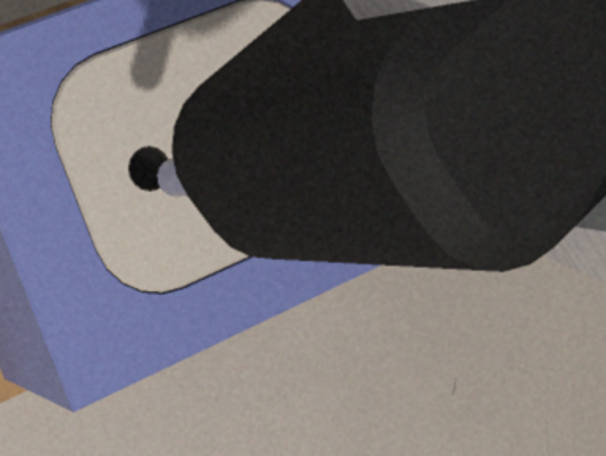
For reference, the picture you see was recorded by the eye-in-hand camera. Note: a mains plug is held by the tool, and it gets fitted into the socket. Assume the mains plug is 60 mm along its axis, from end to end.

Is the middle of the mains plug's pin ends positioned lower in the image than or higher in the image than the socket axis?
higher
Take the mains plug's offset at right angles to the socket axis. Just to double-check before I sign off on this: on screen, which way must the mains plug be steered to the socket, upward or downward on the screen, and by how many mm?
Downward, 2 mm
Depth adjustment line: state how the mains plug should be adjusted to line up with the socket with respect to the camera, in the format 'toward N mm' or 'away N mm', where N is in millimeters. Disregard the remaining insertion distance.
away 6 mm
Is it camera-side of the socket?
Yes.
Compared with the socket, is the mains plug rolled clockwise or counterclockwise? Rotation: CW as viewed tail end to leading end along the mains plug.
counterclockwise
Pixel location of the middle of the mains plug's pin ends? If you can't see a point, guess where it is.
(234, 126)
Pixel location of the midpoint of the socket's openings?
(212, 142)
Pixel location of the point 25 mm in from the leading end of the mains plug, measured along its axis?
(341, 106)
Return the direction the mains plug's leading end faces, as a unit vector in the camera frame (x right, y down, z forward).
[-0.36, -0.01, 0.93]
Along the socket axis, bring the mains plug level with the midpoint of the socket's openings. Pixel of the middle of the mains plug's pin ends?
(169, 138)
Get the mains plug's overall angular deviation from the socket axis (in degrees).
0.0
